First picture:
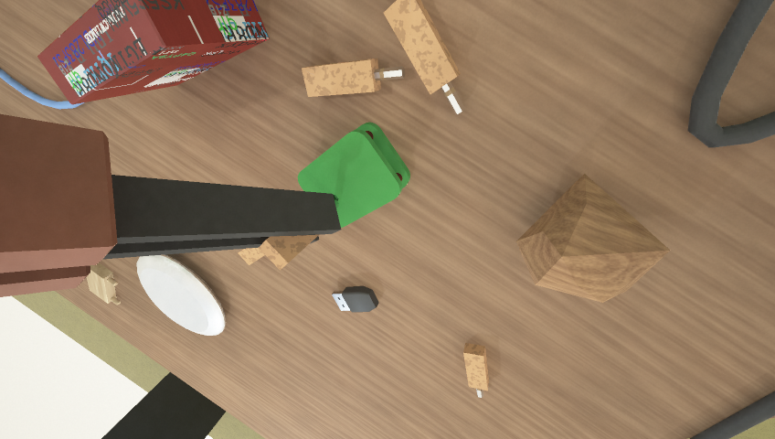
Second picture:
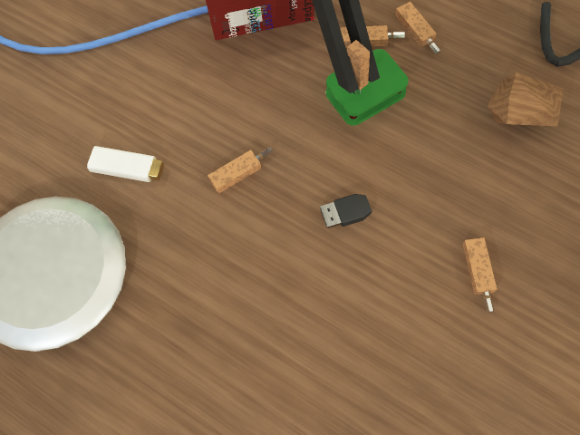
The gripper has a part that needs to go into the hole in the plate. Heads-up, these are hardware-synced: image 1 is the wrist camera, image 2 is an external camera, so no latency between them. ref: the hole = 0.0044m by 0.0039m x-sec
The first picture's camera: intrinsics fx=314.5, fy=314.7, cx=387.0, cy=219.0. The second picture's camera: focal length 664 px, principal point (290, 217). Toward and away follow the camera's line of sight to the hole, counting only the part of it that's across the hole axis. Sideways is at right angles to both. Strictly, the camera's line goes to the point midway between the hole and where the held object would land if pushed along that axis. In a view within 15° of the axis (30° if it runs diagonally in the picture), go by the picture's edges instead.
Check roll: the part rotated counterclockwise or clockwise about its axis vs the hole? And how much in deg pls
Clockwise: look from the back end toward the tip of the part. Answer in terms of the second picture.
Can't tell exactly from this view: somewhere between 17° clockwise and 14° counterclockwise. A closer look or another angle would help.
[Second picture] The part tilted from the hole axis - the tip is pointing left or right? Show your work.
Tip at (357, 92)
30 mm back along its center line: (358, 62)
If it were straight, that would be at (360, 63)
The difference has a component of 2.0 px left
At about 1.73 px/mm, that's 2.0 / 1.73 = 1.2 mm
Its back end leans asin(1.2 / 30) = 2° that way, so its tip points right
Answer: Right
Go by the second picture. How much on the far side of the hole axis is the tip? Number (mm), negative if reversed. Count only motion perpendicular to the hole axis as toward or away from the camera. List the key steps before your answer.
The second picture: tip at (357, 92), hole at (355, 91)
The first picture: tip at (335, 203), hole at (334, 198)
Let g be the gap along the axis, d the offset away from the second picture's camera, and s the offset to the right in the second picture
s ≈ 1.2 mm
In the second picture it looks -0.5 mm out along the axis: 0.55 g + 0.84 d = -0.5
In the first picture it looks 1.1 mm out along the axis: 0.67 g - 0.53 d - 0.53 s = 1.1
Solving: g = 1.4 mm, d = -1.5 mm
Answer: -1.5
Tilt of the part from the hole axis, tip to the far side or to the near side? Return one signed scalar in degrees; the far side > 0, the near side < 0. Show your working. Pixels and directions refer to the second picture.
If it were straight, the part would be seen about 33° from end-on
It's seen about 34° from end-on
Its back end leans 34 - 33 = 1° to the far side, so its tip points to the near side
Answer: -1
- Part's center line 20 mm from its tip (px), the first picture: (310, 224)
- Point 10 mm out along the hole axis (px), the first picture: (323, 208)
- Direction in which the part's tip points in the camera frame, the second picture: [0.08, 0.40, 0.91]
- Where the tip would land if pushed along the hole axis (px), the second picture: (357, 93)
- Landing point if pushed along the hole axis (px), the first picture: (337, 201)
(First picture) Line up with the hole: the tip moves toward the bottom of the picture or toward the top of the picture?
Up
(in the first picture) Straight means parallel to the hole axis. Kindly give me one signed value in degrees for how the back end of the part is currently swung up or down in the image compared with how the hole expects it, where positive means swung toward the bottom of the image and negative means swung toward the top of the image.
-2°
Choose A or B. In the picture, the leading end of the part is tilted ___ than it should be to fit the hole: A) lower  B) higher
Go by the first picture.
A
